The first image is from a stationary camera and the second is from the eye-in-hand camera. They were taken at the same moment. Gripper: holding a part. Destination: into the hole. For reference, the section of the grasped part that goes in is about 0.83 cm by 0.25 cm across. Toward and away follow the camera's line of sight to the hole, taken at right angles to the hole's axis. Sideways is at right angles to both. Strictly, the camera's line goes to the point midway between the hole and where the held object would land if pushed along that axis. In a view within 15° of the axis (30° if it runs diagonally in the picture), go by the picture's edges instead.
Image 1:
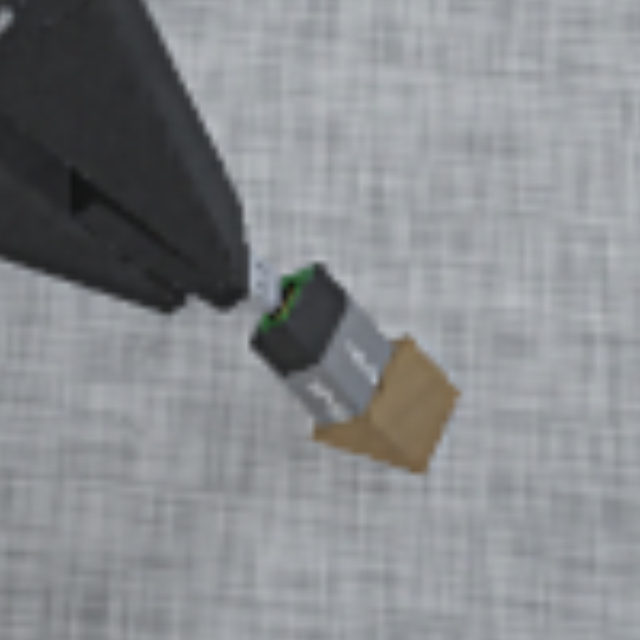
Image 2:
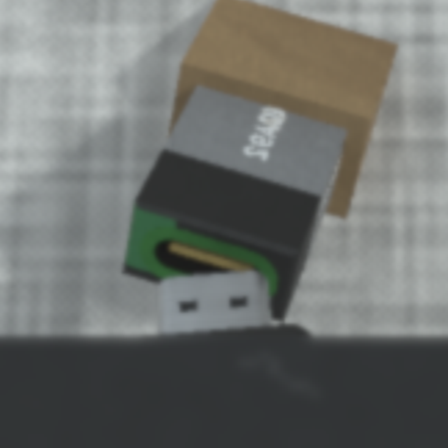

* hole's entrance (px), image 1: (282, 301)
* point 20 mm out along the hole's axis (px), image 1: (190, 197)
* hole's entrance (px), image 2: (208, 265)
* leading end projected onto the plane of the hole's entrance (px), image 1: (284, 304)

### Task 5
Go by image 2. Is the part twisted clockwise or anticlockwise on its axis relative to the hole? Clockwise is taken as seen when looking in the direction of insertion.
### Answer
anticlockwise

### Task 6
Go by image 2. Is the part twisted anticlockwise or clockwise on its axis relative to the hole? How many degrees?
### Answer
anticlockwise, 11 deg
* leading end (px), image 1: (272, 290)

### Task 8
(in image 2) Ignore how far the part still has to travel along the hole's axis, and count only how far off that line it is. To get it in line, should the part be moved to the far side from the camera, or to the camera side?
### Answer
To the far side from the camera, 0.9 mm.

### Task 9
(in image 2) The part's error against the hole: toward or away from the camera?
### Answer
Toward
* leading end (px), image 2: (212, 284)

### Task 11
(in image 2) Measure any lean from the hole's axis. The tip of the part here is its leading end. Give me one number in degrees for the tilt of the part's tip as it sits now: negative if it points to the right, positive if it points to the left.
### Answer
+19°

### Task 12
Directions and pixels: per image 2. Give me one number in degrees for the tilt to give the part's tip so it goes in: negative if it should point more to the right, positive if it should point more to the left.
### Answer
-19°
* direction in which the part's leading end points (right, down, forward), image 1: [0.78, 0.41, 0.47]
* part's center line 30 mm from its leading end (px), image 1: (111, 194)
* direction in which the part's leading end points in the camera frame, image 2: [-0.11, -0.54, 0.83]
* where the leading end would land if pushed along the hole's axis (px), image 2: (222, 261)

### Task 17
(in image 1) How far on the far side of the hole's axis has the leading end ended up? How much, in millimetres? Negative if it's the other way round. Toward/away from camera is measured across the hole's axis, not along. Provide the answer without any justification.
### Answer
-1.3

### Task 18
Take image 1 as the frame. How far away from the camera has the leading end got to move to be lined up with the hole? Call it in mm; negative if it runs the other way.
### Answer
1.3

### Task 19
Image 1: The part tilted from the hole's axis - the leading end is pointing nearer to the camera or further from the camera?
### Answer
further

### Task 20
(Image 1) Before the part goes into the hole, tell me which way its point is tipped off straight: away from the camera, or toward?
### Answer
Away
